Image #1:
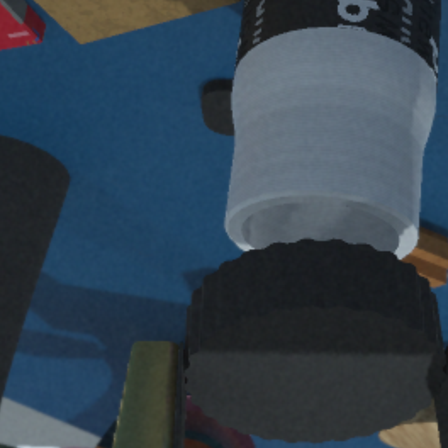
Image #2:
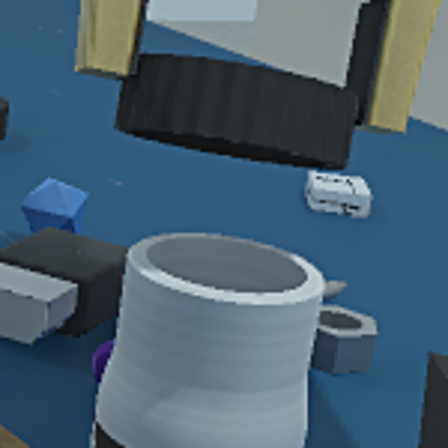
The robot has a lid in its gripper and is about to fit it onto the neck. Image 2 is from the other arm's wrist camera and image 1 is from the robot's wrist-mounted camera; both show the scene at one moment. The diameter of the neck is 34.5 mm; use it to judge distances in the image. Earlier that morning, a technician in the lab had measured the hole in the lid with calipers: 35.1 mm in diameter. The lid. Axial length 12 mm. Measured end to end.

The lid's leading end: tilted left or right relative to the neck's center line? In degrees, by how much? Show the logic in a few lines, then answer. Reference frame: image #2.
Leading end at (229, 148)
10 mm back along its center line: (240, 91)
If it were straight, that would be at (238, 91)
The difference has a component of 1.1 px right
At about 5.84 px/mm, that's 1.1 / 5.84 = 0.2 mm
Its back end leans asin(0.2 / 10) = 1° that way, so its leading end points left
So: Left, 1 degree

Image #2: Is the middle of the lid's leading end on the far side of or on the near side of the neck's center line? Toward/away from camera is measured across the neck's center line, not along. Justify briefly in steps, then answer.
Image #2: leading end at (229, 148), neck at (226, 264)
Image #1: leading end at (310, 319), neck at (319, 237)
Let g be the gap along the axis, d the offset away from image #2's camera, and s the offset to the right in image #2
s ≈ -2.8 mm
In image #2 it looks 19.7 mm out along the axis: 0.95 g + 0.31 d = 19.7
In image #1 it looks 13.3 mm out along the axis: 0.91 g - 0.39 d + 0.13 s = 13.3
Solving: g = 18.3 mm, d = 7.6 mm
So: Far side

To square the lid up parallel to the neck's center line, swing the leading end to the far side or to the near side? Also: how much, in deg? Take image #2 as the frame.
Far side, 18 degrees

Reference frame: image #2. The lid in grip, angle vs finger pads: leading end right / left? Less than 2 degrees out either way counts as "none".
none

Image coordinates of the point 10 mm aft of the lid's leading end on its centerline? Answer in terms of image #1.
(313, 370)

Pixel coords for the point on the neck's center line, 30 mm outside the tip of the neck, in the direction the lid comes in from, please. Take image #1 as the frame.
(304, 400)

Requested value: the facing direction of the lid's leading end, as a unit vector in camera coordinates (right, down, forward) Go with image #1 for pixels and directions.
[0.03, -0.81, 0.58]

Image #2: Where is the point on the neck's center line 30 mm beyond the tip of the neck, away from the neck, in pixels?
(255, 93)

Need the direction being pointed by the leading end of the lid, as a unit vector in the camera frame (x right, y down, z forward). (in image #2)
[-0.18, 0.98, 0.08]

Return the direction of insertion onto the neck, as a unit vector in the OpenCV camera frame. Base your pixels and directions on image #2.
[-0.12, 0.92, 0.38]

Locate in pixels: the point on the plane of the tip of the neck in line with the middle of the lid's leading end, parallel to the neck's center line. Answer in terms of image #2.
(213, 248)

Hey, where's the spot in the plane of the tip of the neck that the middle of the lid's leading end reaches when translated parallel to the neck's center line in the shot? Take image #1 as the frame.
(320, 218)
